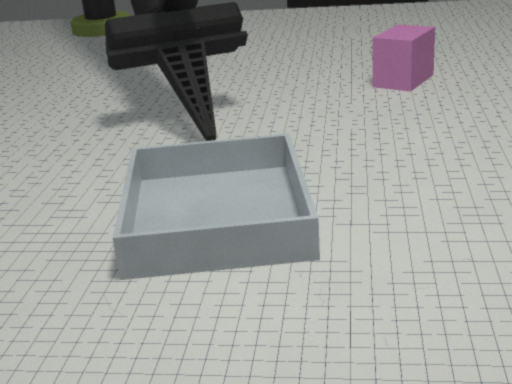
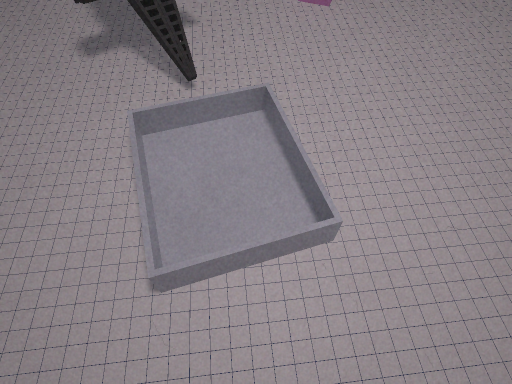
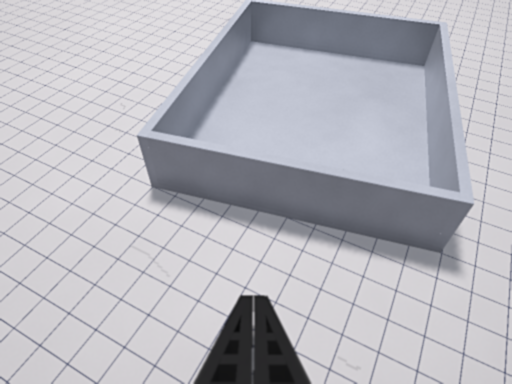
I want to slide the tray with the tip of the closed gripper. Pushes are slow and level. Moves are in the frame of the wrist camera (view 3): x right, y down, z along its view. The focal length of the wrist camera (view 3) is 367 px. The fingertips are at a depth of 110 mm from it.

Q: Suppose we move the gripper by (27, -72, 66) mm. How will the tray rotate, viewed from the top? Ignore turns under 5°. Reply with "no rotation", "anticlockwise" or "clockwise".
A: no rotation
